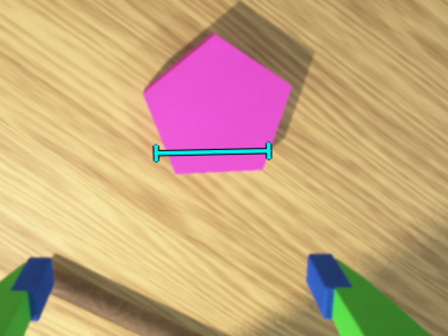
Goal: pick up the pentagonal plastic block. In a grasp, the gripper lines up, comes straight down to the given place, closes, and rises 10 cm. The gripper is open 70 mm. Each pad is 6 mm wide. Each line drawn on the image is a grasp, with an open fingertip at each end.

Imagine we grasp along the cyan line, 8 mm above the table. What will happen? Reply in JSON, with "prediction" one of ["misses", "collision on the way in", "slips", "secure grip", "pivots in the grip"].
{"prediction": "secure grip"}
